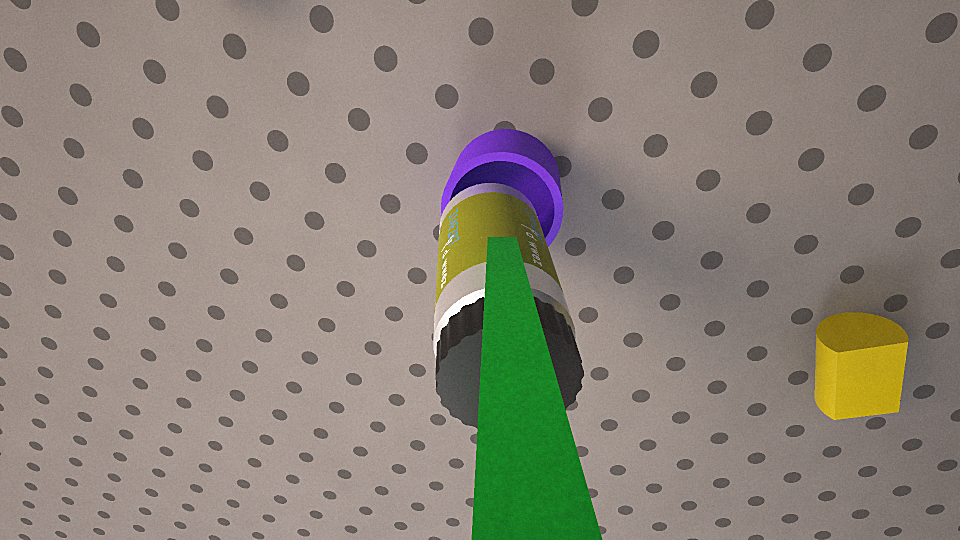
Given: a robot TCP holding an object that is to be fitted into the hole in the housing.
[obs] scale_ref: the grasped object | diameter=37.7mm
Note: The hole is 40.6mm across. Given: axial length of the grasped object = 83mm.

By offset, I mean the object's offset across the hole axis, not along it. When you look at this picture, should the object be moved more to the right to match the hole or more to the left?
right
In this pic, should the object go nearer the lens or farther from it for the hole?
Nearer
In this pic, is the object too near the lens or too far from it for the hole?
Too far
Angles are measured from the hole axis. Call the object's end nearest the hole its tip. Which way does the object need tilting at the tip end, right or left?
Right
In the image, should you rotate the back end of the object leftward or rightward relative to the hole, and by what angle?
Leftward, 8°
